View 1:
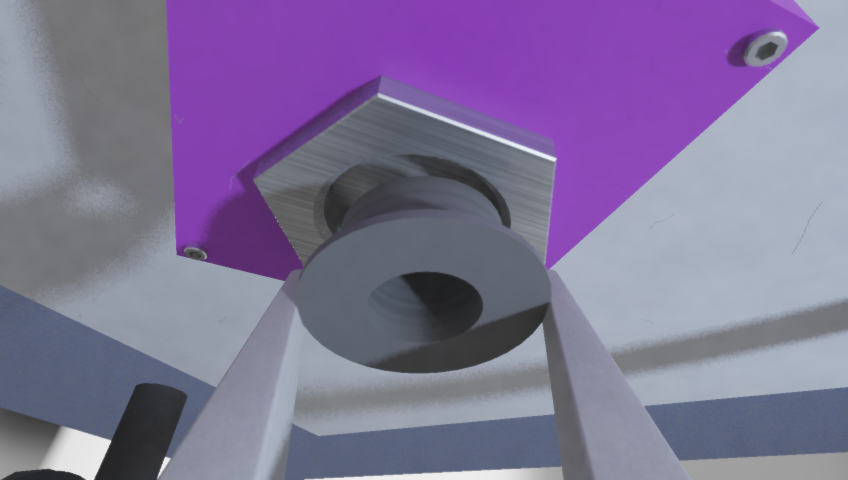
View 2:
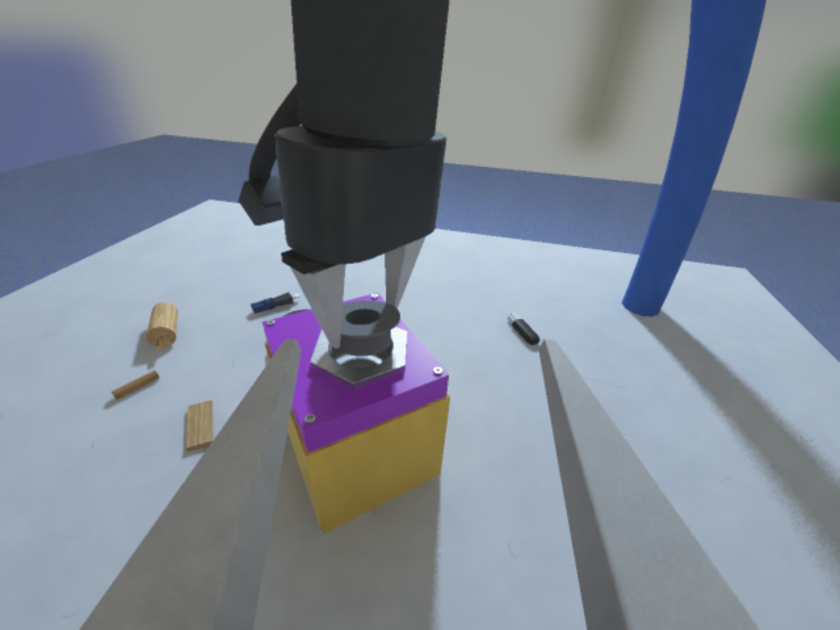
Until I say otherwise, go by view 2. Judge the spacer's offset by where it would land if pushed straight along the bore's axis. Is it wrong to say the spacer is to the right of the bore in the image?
No

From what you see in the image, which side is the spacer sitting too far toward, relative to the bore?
The right

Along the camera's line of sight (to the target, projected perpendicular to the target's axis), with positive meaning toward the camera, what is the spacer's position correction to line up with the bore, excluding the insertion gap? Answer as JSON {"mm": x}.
{"mm": 1}

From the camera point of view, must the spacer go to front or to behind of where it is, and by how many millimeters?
To front, 1 mm

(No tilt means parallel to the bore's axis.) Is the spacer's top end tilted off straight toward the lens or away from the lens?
Away from the lens, 8 degrees.

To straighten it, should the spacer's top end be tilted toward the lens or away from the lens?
Toward the lens, 8 degrees.

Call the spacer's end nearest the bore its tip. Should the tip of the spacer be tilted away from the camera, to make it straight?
Yes
